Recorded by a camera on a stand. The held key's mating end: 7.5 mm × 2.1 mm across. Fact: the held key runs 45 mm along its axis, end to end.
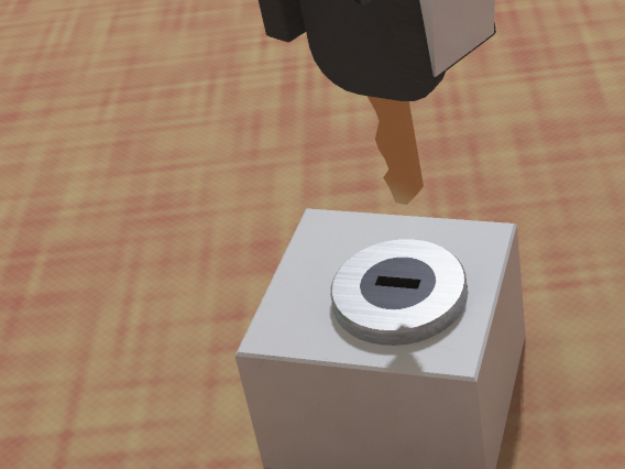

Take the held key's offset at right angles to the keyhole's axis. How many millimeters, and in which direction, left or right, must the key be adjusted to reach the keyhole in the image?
3 mm, left
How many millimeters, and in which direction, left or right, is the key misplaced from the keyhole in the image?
3 mm, right
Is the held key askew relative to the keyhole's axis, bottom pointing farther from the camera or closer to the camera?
closer
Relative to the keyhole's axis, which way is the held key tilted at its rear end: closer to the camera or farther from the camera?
farther
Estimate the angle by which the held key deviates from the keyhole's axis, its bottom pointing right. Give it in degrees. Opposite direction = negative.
+2.0
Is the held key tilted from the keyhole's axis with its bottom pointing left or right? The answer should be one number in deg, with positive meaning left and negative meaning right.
-2.0
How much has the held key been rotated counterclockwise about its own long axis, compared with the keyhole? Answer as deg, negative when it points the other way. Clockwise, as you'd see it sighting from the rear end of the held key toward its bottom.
-13.8
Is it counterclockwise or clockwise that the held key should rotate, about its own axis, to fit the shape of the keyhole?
counterclockwise
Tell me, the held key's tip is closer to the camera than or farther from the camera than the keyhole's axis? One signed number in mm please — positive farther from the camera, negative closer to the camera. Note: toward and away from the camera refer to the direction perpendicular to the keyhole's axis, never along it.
+2
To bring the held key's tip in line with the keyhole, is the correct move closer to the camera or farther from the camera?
closer
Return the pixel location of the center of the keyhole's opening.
(397, 282)
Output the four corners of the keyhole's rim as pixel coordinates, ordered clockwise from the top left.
(378, 276), (421, 279), (418, 289), (374, 285)
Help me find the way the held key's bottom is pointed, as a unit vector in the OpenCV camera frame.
[0.15, 0.85, 0.50]
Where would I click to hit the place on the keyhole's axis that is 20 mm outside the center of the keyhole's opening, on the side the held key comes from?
(384, 192)
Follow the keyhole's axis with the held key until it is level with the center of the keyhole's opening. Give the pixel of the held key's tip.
(414, 272)
